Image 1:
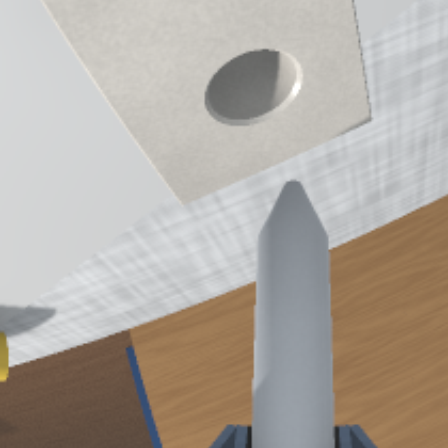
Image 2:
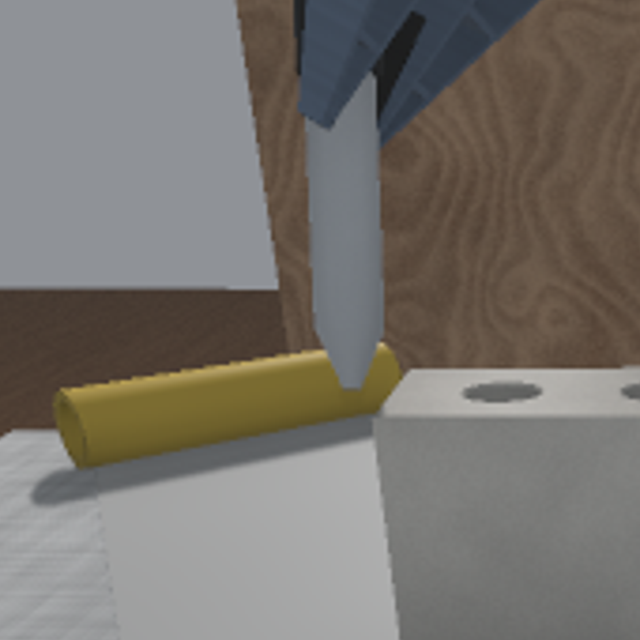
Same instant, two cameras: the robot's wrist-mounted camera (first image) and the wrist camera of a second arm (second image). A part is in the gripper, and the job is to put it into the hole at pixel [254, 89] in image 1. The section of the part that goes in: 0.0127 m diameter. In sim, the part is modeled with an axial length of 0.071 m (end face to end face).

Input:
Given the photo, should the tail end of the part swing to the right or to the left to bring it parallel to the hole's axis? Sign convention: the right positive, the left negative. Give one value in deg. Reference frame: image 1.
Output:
+22

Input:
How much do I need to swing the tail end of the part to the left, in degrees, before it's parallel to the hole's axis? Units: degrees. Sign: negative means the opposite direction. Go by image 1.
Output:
-22

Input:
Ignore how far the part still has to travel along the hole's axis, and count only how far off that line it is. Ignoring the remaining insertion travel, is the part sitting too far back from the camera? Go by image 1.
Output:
Yes.

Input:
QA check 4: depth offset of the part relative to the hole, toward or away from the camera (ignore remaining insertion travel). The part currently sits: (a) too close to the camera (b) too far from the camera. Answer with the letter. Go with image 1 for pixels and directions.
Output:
b
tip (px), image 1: (293, 184)
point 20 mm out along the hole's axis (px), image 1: (304, 192)
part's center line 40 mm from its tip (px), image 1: (293, 397)
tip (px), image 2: (352, 389)
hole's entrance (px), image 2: (502, 392)
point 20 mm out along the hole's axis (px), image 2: (493, 283)
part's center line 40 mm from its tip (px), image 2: (343, 169)
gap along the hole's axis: 1 mm
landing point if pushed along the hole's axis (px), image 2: (352, 393)
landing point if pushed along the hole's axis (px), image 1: (291, 181)
